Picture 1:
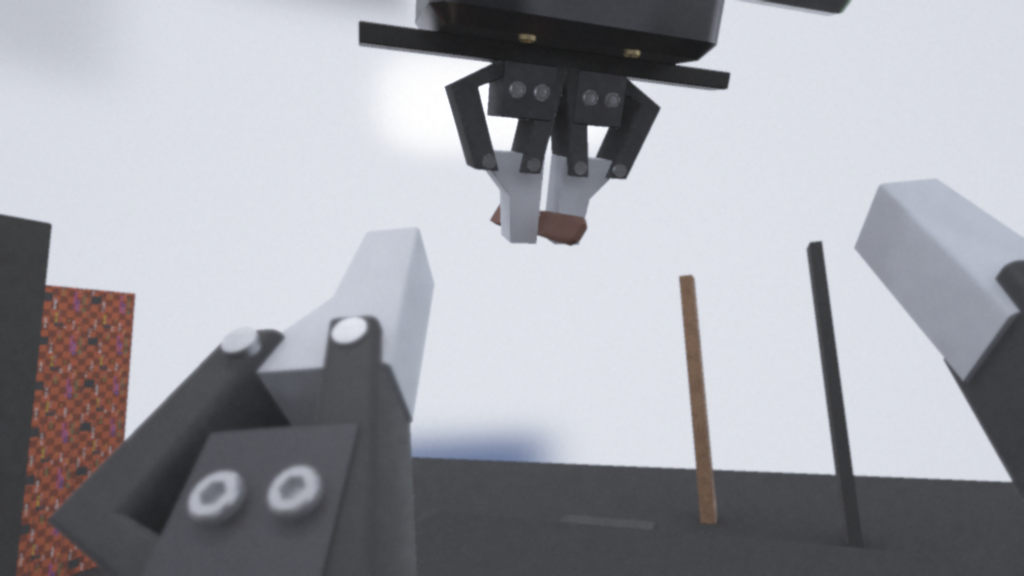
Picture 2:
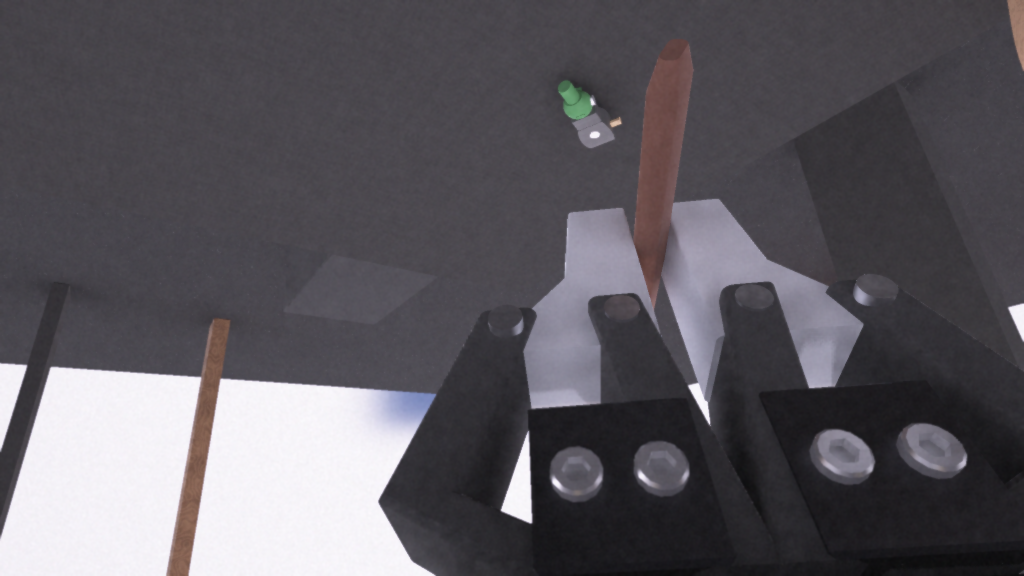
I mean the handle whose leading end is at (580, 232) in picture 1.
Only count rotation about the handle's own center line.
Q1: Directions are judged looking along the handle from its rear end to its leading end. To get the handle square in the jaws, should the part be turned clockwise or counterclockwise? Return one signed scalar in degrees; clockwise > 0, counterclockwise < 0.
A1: 29
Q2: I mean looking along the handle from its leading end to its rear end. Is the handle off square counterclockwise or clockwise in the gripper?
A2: clockwise
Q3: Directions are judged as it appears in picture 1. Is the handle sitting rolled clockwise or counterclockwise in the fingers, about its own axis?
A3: clockwise
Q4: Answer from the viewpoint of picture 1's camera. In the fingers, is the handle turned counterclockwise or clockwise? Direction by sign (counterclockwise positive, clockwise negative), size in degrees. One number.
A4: -29
